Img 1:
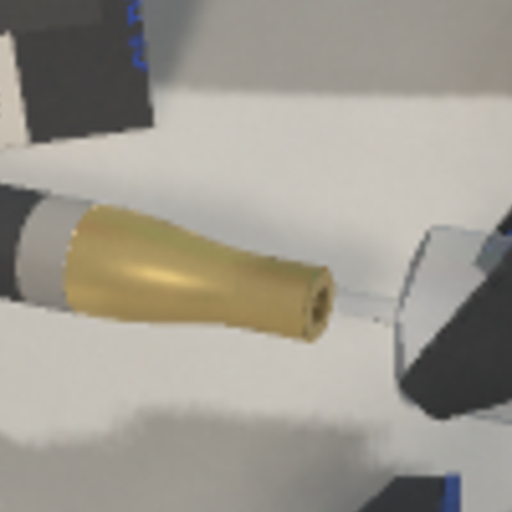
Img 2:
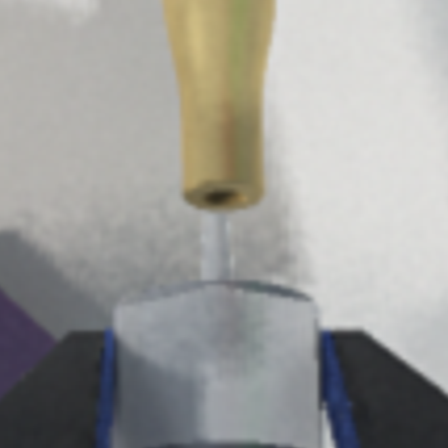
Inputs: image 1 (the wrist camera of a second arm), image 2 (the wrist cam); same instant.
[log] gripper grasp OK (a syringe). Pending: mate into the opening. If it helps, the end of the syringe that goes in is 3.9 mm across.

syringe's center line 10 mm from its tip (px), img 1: [411, 313]
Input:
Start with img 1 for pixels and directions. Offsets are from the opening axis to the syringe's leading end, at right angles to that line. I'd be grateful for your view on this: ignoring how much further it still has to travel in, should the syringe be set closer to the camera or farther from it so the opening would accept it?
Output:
farther
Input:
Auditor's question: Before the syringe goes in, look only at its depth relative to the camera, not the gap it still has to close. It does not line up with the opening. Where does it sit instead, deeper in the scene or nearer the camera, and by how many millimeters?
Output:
Nearer the camera, 2.2 mm
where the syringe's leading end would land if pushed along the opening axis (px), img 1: [316, 296]
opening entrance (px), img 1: [320, 305]
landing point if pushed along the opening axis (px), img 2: [215, 191]
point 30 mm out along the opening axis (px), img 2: [227, 439]
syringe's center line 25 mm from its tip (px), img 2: [218, 420]
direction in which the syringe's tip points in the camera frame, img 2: [0.00, -0.91, 0.41]
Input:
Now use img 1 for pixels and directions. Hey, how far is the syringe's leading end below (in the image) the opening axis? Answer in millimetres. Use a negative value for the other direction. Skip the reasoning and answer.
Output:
-1.0
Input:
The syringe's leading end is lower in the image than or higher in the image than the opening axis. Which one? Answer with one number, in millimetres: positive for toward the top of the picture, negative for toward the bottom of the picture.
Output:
1.0
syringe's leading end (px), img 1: [340, 301]
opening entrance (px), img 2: [223, 197]
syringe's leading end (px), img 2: [215, 217]
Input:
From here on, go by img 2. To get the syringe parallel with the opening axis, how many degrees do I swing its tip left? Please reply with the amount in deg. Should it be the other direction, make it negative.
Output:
-0.1
